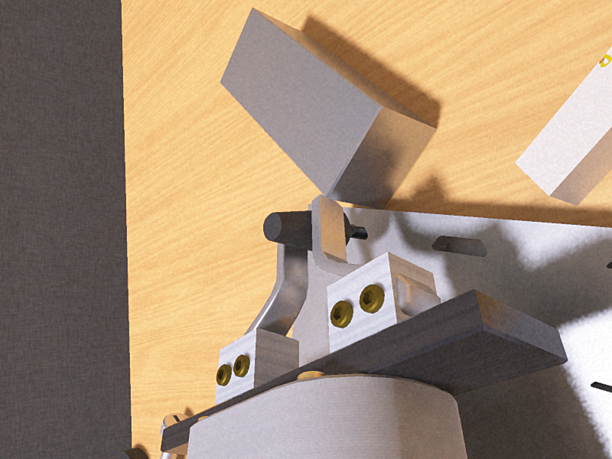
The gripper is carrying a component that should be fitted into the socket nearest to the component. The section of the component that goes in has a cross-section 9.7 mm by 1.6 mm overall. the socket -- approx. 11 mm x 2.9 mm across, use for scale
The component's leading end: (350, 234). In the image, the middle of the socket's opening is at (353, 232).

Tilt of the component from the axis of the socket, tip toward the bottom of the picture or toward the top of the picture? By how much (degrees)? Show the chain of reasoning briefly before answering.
Tip at (350, 234)
20 mm back along its center line: (296, 228)
If it were straight, that would be at (296, 227)
The difference has a component of 1.0 px toward the bottom of the picture
At about 3.97 px/mm, that's 1.0 / 3.97 = 0.3 mm
Its tail end leans asin(0.3 / 20) = 1° that way, so its tip points toward the top of the picture
Final answer: 1 degree up

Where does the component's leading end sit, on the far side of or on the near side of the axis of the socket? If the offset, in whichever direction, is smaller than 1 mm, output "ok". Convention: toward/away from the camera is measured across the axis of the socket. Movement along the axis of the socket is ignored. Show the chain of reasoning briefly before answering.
Tip at (350, 234), socket at (353, 232)
Gap along the axis ≈ 8.6 mm
Pushed straight in, it lands at (369, 236)
Its miss has a component of 16.8 px to the near side
Scale that way ≈ 2.56 px/mm
Offset = 16.8 / 2.56 = 6.6 mm
Final answer: Near side

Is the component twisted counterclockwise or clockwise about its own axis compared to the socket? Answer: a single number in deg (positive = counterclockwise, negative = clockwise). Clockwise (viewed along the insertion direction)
36

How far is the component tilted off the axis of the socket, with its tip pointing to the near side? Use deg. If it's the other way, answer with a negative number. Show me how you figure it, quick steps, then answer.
If it were straight, the component would be seen about 42° from end-on
It's seen about 42° from end-on
Its tail end leans 42 - 42 = 0°
Final answer: 0
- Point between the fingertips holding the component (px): (309, 212)
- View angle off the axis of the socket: 42 degrees
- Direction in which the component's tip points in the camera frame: [0.73, 0.07, 0.68]
